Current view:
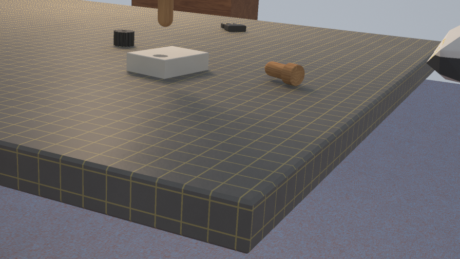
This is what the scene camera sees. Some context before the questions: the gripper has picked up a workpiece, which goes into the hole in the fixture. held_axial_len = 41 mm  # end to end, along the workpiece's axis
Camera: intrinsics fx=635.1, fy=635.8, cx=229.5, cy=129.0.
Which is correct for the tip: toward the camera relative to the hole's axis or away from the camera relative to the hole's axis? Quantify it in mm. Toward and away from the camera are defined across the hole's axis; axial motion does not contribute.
Unclear from this view: somewhere between 8.0 mm toward and 14.0 mm away. I'd look again from closer, or from another side.
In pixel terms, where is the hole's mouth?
(160, 55)
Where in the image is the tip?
(165, 26)
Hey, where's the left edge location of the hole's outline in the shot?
(152, 55)
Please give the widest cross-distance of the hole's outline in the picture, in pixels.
16 px
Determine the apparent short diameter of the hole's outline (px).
3 px
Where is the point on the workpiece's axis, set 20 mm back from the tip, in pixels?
(165, 5)
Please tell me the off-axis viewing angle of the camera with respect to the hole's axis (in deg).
80°
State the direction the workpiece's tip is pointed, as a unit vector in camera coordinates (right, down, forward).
[-0.06, 0.94, 0.34]
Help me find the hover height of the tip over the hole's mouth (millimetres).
27.9 mm
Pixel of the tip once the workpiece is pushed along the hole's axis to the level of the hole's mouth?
(164, 56)
